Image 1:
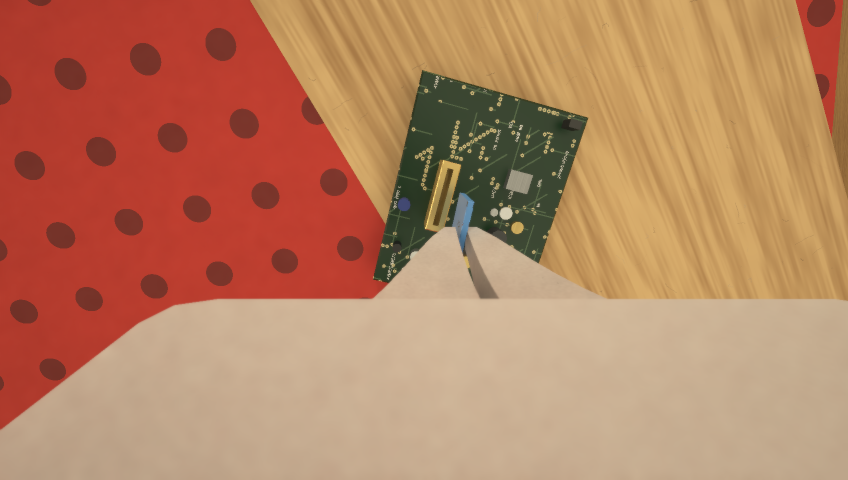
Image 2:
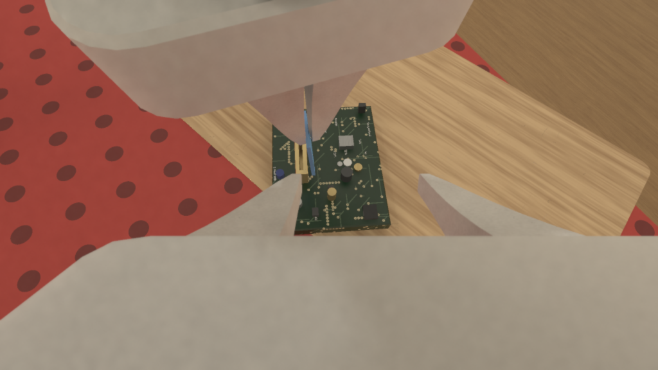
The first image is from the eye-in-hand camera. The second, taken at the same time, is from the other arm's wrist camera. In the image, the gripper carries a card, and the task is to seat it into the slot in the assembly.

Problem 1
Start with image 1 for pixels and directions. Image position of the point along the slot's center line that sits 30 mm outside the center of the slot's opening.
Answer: (451, 208)
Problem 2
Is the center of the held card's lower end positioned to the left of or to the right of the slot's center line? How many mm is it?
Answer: Right, 4.8 mm
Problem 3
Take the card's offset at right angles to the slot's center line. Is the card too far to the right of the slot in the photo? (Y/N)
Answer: Y
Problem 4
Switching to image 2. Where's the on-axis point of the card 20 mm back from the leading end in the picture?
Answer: (308, 140)
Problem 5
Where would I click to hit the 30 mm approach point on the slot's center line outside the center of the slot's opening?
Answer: (297, 126)
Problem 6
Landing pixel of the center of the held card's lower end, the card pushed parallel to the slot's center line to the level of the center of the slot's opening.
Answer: (311, 163)
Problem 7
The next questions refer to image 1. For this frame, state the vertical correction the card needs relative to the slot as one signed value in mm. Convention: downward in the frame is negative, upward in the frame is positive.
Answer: +9.1 mm
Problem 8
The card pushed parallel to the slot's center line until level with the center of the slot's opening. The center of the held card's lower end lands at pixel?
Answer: (454, 219)
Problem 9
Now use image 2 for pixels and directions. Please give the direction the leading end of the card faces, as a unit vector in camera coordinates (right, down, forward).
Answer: [0.04, 0.43, 0.90]
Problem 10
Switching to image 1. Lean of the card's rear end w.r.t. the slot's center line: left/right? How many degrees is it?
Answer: Left, 3°
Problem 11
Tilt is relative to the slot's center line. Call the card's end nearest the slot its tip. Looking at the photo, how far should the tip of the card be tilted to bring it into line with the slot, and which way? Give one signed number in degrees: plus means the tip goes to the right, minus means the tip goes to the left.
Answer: -3°
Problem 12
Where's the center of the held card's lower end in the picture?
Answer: (455, 222)
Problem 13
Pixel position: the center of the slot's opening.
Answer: (442, 197)
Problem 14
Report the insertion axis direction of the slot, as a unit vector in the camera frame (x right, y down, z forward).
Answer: [-0.04, -0.23, 0.97]
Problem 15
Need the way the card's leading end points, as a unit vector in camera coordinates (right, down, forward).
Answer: [0.02, -0.21, 0.98]
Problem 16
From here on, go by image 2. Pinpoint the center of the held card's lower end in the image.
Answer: (311, 158)
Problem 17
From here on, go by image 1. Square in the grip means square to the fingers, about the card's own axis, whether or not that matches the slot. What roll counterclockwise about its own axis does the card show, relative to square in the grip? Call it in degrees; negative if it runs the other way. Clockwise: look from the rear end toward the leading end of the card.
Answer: -11
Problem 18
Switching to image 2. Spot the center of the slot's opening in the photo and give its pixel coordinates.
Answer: (300, 153)
